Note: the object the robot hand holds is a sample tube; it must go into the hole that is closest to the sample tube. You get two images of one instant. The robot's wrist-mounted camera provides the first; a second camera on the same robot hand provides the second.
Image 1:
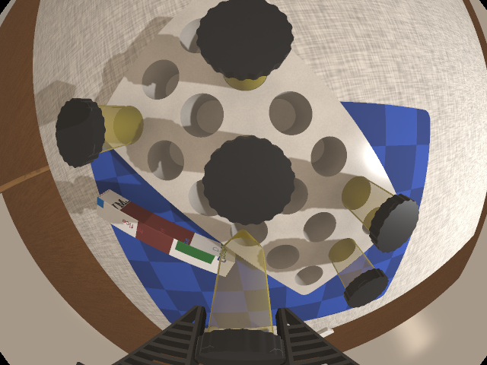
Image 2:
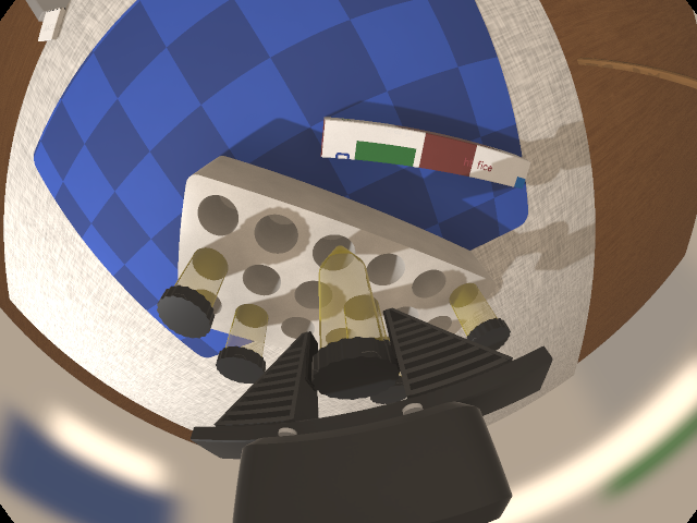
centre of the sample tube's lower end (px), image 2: x=340, y=250
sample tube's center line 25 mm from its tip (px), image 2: x=343, y=276
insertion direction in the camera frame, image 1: [0.00, -0.33, 0.95]
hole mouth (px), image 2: x=333, y=253
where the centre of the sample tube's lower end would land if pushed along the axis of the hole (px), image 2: x=340, y=249
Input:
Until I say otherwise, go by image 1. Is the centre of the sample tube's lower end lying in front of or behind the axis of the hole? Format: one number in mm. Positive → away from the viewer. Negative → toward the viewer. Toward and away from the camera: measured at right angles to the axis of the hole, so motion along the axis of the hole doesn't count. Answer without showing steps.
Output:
0.9
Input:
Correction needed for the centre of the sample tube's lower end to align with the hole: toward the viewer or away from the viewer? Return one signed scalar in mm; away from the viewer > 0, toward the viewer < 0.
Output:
-0.9
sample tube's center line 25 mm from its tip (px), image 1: x=242, y=257
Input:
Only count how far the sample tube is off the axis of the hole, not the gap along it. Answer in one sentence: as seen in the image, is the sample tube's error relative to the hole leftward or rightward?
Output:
Its error is leftward.
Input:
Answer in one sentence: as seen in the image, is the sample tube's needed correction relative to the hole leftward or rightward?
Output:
Its needed correction is rightward.
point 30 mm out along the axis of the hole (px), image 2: x=336, y=286
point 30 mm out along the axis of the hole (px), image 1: x=249, y=262
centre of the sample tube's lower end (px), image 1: x=242, y=233
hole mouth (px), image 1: x=249, y=231
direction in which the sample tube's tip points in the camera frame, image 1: [0.00, -0.33, 0.95]
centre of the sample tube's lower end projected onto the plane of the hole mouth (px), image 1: x=242, y=233
